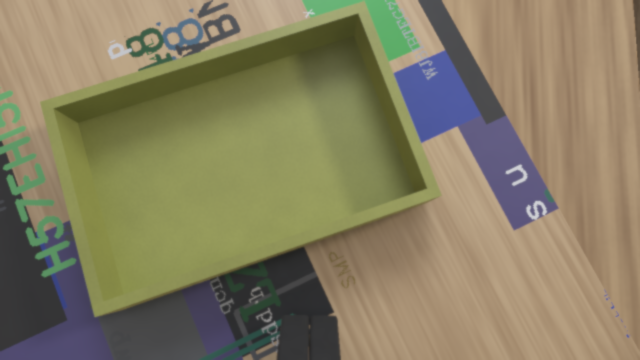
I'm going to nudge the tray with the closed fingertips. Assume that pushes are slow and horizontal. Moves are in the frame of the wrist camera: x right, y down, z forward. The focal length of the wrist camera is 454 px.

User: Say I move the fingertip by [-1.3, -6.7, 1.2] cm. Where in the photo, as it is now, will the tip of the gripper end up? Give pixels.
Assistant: [276, 148]

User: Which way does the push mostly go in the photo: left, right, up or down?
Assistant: up

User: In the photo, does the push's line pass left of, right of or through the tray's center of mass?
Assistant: Right of it

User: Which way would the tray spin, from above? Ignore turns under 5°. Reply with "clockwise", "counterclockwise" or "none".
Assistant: counterclockwise

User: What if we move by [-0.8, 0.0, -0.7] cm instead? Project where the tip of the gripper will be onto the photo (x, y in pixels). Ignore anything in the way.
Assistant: [285, 333]
